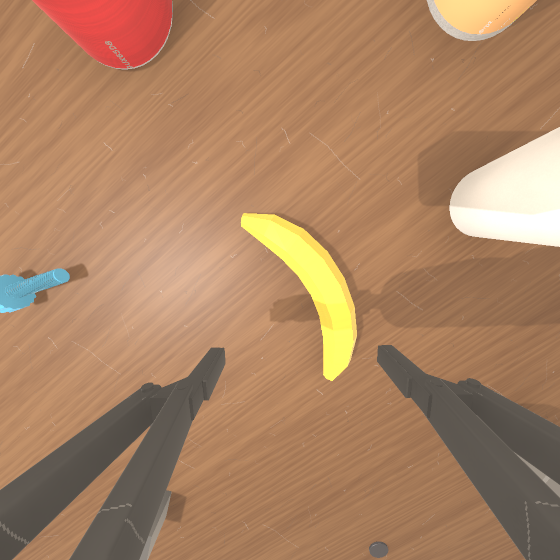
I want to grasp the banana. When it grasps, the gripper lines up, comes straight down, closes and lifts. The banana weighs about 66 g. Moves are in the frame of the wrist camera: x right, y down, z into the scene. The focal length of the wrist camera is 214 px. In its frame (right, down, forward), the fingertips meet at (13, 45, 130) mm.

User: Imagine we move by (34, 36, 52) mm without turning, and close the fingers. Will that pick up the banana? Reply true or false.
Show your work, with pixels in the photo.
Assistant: Open fingertips: (280, 375) and (388, 374)
Their height above the table: 12 mm
Way in: clear.
The fingers overlap it by 4 mm from their tips.
They meet a corner or a slope.
That's too steep for friction to hold.
Answer: false

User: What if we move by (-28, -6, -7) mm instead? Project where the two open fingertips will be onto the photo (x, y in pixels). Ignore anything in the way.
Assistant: (174, 349) and (334, 346)

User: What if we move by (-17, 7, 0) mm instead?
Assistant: (196, 366) and (348, 364)
